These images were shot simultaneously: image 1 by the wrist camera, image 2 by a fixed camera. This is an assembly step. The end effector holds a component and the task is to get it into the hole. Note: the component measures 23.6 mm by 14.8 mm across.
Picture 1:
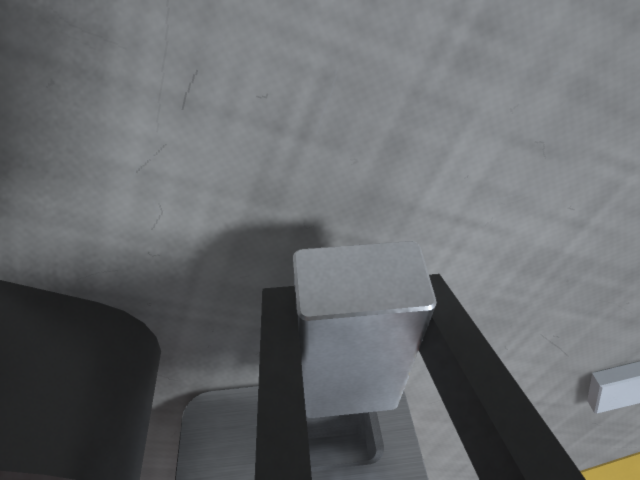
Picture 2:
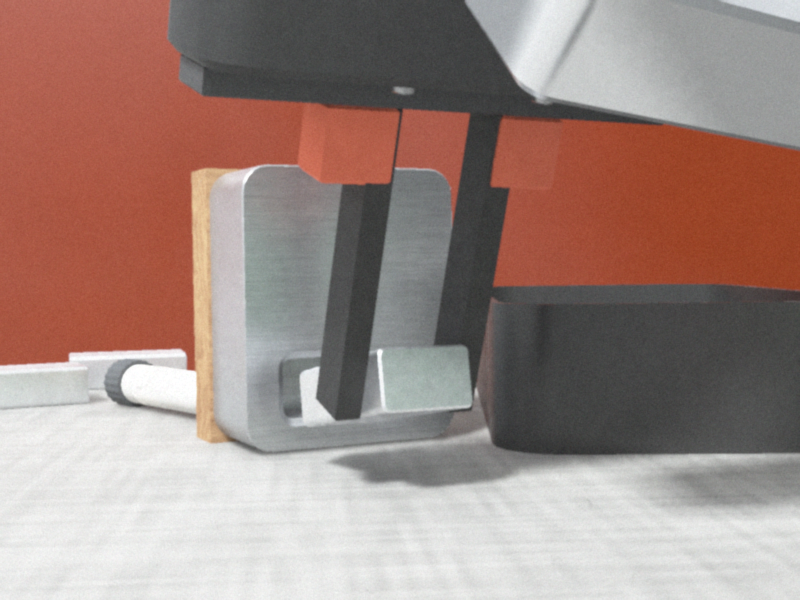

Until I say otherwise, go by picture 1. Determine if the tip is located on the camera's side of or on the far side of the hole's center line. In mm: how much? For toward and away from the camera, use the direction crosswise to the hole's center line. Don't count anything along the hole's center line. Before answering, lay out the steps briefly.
Picture 1: tip at (348, 385), hole at (327, 431)
Picture 2: tip at (341, 396), hole at (327, 386)
Let g be the gap along the axis, d the offset away from picture 1's camera, and s the offset to the right in picture 1
s ≈ 5.3 mm
In picture 1 it looks 10.8 mm out along the axis: 0.46 g + 0.89 d - 0.03 s = 10.8
In picture 2 it looks 1.7 mm across the axis (down is positive): 0.99 d + 0.12 s = 1.7
Solving: g = 21.7 mm, d = 1.1 mm
Final answer: Far side, 1.1 mm
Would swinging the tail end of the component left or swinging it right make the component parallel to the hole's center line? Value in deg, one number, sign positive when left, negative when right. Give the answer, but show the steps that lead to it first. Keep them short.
Tip at (348, 385)
30 mm back along its center line: (355, 329)
If it were straight, that would be at (351, 307)
The difference has a component of 4.0 px right
At about 4.77 px/mm, that's 4.0 / 4.77 = 0.8 mm
Its tail end leans asin(0.8 / 30) = 2° that way, so its tip points left
Final answer: 2
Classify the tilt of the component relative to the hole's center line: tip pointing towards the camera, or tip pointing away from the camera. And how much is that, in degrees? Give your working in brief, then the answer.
Tip at (348, 385)
30 mm back along its center line: (355, 329)
If it were straight, that would be at (351, 307)
The difference has a component of 20.7 px towards the camera
At about 3.71 px/mm, that's 20.7 / 3.71 = 5.6 mm
Its tail end leans asin(5.6 / 30) = 11° that way, so its tip points away from the camera
Final answer: Away, 11°
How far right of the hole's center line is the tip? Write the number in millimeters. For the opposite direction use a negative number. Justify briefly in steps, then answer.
Tip at (348, 385), hole at (327, 431)
Gap along the axis ≈ 22.0 mm
Pushed straight in, it lands at (346, 428)
Its miss has a component of 18.6 px right
Scale that way ≈ 3.52 px/mm
Offset = 18.6 / 3.52 = 5.3 mm
Final answer: 5.3
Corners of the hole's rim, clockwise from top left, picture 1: (280, 408), (367, 399), (378, 455), (283, 467)
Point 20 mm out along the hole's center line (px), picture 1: (327, 392)
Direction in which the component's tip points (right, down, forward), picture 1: [-0.01, 0.62, 0.78]
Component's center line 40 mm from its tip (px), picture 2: (408, 382)
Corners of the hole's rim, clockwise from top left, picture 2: (285, 359), (368, 354), (369, 413), (286, 420)
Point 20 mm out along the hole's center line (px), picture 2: (356, 393)
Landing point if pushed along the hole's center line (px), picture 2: (310, 389)
